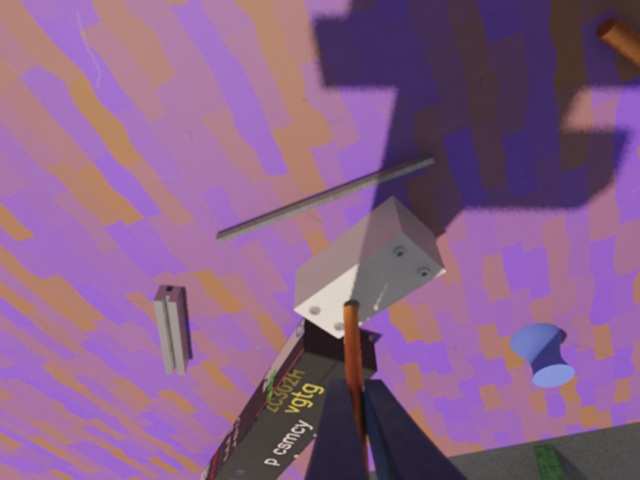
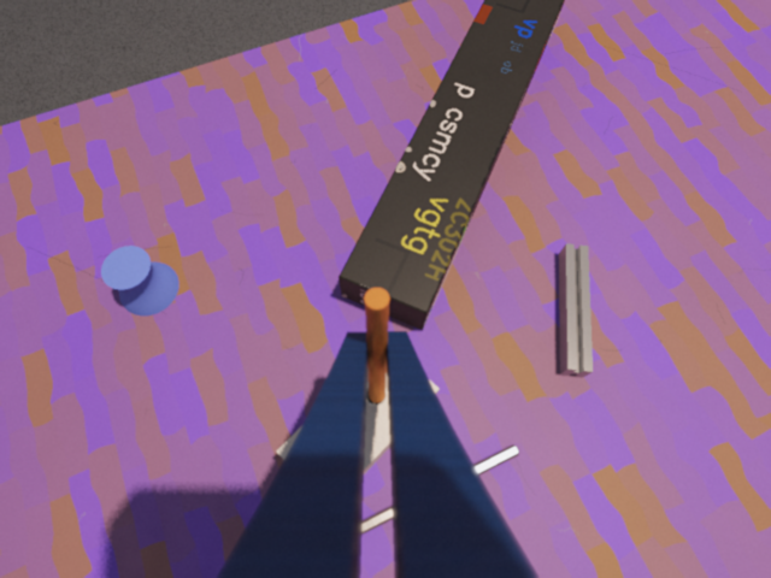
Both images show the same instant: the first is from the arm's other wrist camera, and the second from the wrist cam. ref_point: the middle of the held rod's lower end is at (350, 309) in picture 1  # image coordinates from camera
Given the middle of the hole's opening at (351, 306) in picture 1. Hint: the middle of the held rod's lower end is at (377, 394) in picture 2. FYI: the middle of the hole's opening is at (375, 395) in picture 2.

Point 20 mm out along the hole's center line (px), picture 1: (355, 351)
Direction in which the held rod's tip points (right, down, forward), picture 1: [0.00, -0.73, 0.68]
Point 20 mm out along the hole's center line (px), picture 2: (374, 382)
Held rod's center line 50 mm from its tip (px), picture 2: (377, 327)
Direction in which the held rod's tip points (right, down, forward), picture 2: [-0.01, 0.51, 0.86]
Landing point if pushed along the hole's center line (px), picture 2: (377, 396)
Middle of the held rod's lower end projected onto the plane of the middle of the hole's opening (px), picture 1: (349, 305)
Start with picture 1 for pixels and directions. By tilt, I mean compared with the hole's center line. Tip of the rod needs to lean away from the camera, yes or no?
Yes
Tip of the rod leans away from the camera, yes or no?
No
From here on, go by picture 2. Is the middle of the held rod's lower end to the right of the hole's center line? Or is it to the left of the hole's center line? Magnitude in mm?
Right, 0.6 mm
